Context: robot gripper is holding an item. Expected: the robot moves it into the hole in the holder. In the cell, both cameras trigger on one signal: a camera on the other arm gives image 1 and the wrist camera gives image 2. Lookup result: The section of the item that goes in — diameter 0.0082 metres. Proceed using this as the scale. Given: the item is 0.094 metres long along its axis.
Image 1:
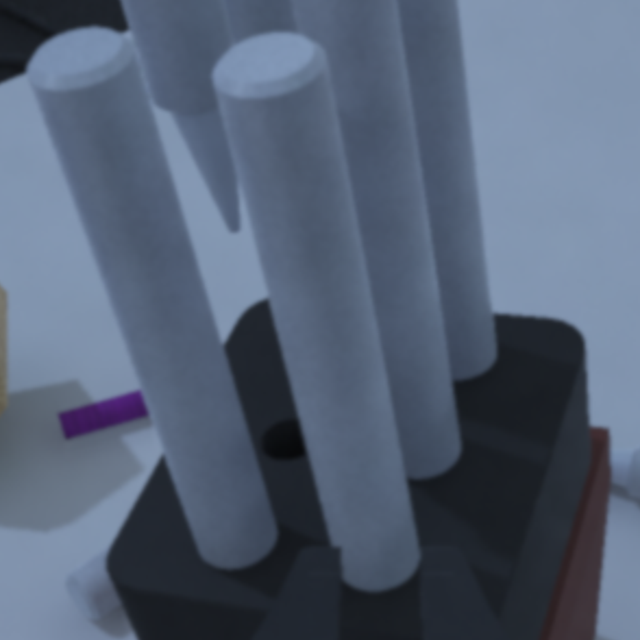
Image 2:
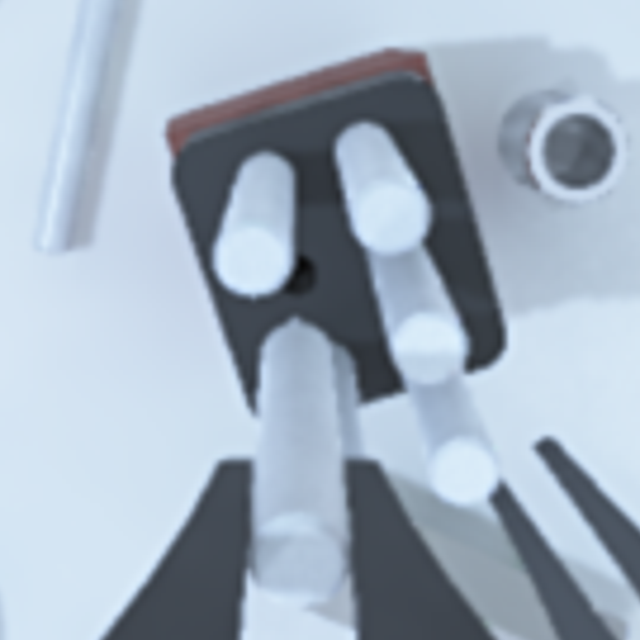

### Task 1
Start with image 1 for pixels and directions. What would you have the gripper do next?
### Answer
It's lined up and straight, so slide it straight in.
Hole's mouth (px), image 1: (289, 439)
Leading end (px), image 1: (234, 229)
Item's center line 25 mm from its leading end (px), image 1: (187, 51)
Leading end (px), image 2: (296, 322)
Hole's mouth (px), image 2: (297, 275)
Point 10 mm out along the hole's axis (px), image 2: (296, 286)
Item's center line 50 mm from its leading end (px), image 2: (297, 420)
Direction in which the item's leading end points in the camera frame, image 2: [0.00, -0.35, 0.94]
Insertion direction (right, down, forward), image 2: [0.00, -0.35, 0.94]
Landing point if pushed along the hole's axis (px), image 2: (297, 274)
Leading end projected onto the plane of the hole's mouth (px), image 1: (290, 438)
